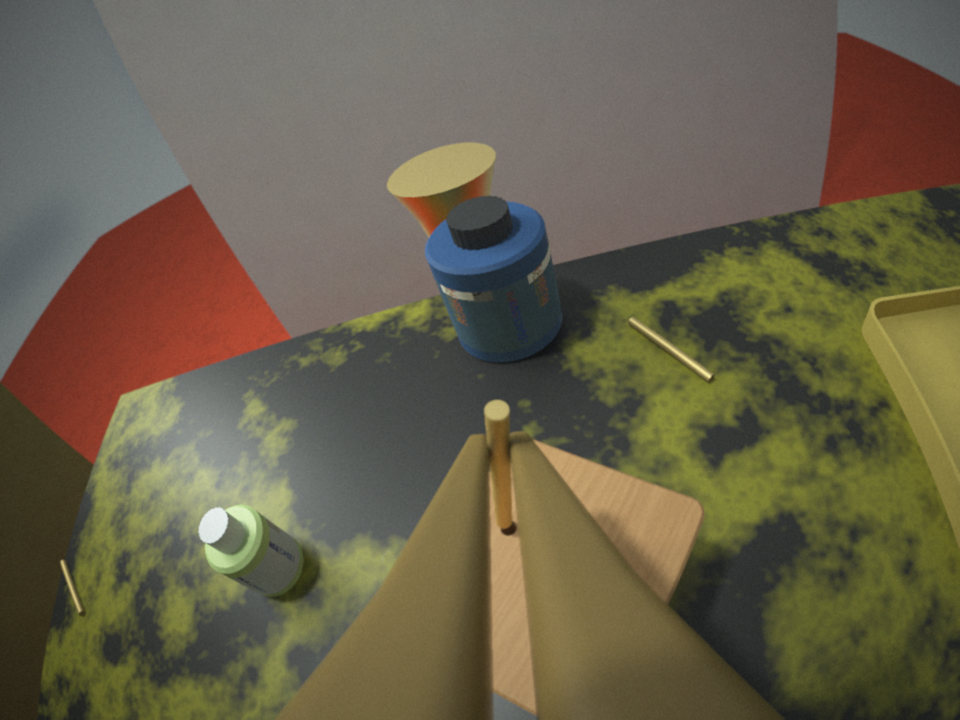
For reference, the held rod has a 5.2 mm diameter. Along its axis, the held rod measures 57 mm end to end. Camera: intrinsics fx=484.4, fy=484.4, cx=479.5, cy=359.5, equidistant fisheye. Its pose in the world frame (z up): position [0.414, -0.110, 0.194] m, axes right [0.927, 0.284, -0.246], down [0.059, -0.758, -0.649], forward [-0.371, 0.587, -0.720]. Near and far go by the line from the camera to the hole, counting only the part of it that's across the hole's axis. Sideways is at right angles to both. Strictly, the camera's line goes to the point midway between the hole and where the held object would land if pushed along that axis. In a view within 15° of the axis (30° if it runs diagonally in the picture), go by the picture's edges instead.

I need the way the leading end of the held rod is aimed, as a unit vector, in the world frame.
[-0.17, -0.06, -0.98]
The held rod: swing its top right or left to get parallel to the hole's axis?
left
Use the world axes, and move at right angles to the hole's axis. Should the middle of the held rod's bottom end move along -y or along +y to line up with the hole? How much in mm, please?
+y, 1 mm
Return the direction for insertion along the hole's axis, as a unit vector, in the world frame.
[0.00, 0.00, -1.00]
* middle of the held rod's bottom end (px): (503, 520)
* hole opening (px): (508, 527)
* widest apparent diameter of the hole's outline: 17 px
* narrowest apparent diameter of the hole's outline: 15 px
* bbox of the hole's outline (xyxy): [500, 520, 517, 535]
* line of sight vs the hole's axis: 24°
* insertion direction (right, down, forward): [0.25, 0.65, 0.72]
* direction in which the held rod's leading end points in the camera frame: [0.07, 0.67, 0.74]
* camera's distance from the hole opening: 15.7 cm
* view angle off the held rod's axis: 23°
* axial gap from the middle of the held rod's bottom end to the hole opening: 8 mm
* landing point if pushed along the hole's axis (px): (508, 529)
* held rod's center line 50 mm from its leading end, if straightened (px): (457, 434)
